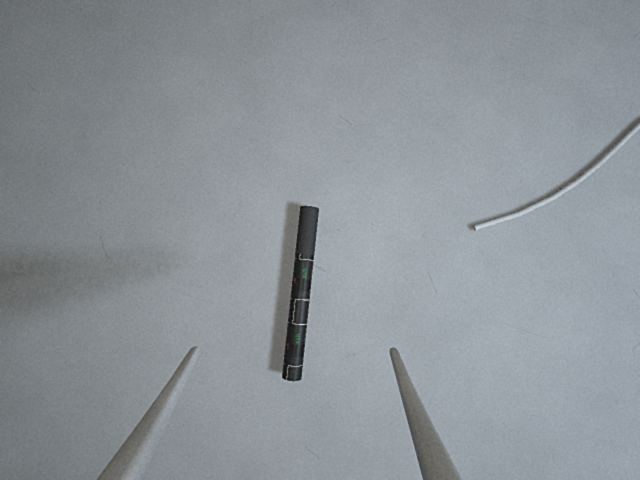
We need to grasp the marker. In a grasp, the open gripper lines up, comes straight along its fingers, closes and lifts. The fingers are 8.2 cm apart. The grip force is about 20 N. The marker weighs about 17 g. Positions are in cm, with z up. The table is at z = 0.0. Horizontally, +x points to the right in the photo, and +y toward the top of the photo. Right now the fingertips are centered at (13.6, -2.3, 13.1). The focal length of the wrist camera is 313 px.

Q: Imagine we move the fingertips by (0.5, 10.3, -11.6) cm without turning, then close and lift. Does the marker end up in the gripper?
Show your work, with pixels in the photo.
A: Open fingertips: (262, 187) and (361, 188)
Their height above the table: 1.5 cm
Way in: clear.
Between the pads: nothing. They close 1.1 cm to the side of it.
Answer: No

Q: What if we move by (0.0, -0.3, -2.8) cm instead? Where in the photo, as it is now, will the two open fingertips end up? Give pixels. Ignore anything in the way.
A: (220, 341) and (377, 342)

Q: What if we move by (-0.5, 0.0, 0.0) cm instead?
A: (189, 349) and (379, 350)

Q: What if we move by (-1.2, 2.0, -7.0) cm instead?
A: (222, 291) and (346, 292)

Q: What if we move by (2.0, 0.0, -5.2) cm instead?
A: (265, 327) and (402, 328)

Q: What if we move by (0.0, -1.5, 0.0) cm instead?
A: (198, 385) and (390, 386)

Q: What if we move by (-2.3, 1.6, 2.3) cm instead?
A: (114, 318) and (339, 320)

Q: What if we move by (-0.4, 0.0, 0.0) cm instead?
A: (190, 349) and (380, 350)

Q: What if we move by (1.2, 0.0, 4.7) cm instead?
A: (179, 391) and (470, 393)
